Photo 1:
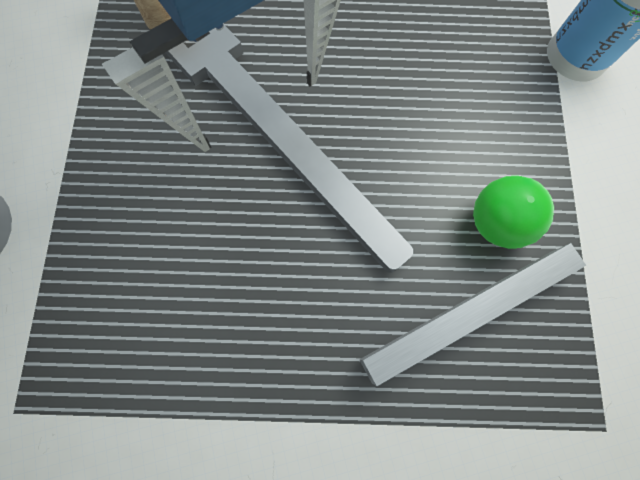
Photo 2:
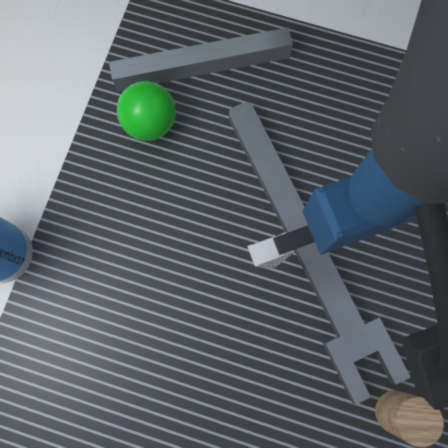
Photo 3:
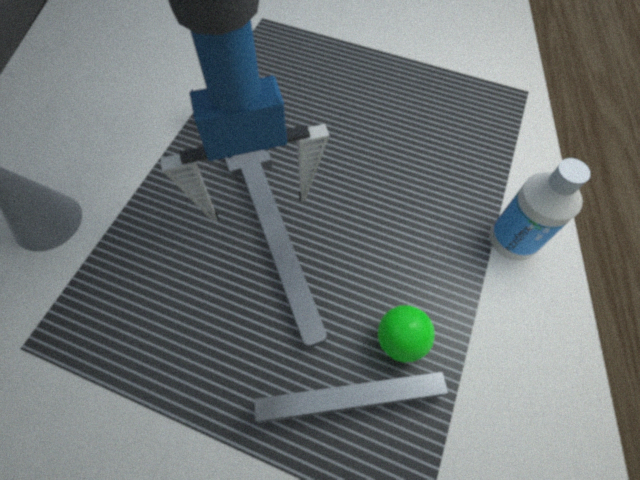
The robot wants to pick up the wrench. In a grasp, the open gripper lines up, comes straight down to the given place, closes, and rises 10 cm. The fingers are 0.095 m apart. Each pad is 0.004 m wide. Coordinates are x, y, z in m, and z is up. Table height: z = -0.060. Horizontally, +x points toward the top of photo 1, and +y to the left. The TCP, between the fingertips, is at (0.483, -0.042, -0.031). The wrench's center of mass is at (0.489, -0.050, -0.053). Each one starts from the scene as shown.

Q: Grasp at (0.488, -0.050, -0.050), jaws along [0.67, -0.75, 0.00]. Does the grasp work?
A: Yes

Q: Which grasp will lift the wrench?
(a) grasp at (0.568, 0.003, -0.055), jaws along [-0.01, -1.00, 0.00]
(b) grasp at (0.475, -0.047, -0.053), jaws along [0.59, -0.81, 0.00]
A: (b)

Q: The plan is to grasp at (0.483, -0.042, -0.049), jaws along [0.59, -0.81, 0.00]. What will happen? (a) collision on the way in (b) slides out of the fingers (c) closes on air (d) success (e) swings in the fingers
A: d

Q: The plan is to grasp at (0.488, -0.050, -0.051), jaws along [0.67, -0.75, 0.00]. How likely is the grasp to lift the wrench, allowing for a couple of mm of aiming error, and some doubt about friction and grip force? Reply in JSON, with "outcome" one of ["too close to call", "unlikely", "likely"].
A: {"outcome": "likely"}

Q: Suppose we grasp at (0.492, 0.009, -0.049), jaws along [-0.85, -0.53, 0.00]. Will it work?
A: No.

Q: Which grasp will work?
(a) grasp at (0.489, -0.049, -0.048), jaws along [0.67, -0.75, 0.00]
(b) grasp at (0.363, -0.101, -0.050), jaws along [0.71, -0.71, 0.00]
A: (a)

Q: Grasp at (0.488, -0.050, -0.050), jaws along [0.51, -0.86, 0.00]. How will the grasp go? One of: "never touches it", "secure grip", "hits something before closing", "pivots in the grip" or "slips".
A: secure grip

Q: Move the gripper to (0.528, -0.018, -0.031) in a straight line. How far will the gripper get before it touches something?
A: All the way

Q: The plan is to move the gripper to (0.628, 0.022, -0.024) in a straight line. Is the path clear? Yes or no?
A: No

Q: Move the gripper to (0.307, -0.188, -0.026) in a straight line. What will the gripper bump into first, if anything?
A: Nothing

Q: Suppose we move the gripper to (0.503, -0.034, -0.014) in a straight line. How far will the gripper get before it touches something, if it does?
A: All the way
